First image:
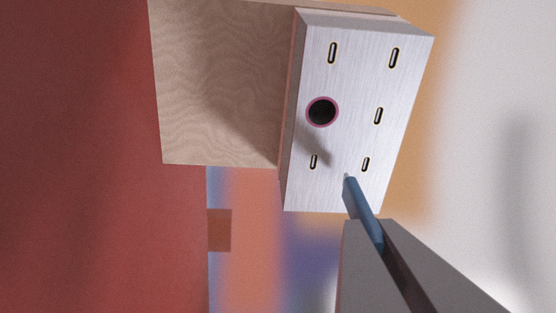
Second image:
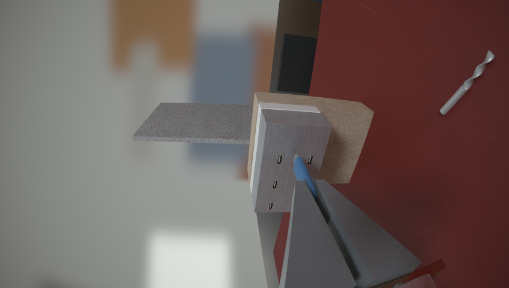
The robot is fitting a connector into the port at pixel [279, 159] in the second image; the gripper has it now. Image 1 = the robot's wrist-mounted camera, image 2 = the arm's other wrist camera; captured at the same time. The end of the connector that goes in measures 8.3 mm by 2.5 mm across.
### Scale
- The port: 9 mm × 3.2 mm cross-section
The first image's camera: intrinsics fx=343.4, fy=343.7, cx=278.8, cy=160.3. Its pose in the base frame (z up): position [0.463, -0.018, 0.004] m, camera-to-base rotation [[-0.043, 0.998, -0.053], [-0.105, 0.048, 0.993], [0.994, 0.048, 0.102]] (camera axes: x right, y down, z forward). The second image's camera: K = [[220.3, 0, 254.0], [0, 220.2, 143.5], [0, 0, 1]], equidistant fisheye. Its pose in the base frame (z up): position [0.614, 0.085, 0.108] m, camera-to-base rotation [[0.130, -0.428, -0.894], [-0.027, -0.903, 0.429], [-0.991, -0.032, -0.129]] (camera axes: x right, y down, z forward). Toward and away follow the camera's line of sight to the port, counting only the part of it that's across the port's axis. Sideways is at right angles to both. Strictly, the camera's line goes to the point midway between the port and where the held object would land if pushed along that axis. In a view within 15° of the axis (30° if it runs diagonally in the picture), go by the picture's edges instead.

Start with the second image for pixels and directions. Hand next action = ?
Twist the connector 3° clockwise, as seen from its tail end. Move the connector 12.1 mm left. Then slide it straight in.
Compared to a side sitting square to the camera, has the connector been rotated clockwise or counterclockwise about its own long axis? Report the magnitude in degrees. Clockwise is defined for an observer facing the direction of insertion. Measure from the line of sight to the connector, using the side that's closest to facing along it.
Can't tell exactly from this view: probably between 40° clockwise and 12° clockwise. A closer look or another angle would help.
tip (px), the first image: (345, 179)
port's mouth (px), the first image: (365, 164)
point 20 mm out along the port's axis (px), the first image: (377, 188)
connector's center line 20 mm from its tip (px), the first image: (356, 204)
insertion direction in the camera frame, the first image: [-0.06, -0.52, 0.85]
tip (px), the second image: (295, 158)
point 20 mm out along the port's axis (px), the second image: (284, 174)
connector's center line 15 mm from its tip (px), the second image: (300, 170)
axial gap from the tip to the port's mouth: 6.1 mm
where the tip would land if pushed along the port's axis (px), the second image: (293, 154)
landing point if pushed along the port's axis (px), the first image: (342, 172)
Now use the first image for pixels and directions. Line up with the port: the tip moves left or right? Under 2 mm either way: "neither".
right
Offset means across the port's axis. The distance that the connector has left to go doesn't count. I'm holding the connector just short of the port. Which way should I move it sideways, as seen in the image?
Right.
